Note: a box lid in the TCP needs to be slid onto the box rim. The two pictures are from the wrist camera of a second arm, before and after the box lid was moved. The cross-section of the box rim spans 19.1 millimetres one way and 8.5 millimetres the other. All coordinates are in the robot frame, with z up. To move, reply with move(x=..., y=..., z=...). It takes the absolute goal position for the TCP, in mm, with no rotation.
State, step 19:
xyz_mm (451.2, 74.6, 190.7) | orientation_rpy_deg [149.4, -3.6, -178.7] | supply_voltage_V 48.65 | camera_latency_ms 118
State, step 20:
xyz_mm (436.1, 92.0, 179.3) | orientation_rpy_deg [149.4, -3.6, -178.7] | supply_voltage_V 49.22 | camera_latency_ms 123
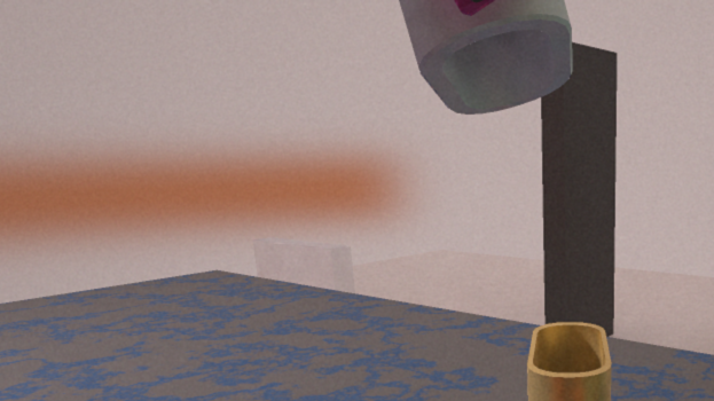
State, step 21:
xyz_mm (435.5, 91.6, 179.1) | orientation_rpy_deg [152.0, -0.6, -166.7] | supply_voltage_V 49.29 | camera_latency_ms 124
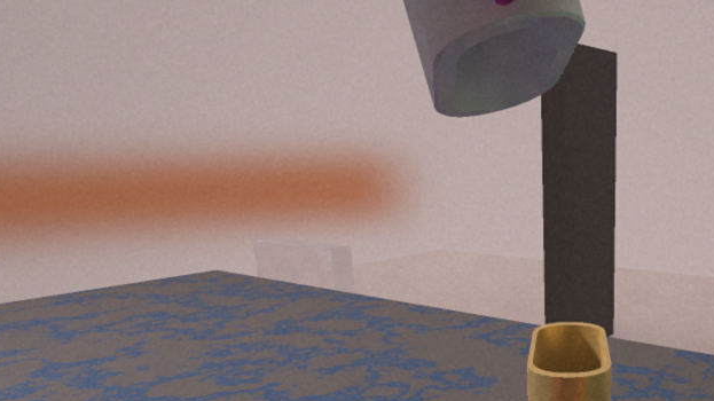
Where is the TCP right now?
(435.5, 91.6, 179.1)
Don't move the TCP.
move(x=435.5, y=91.6, z=179.1)
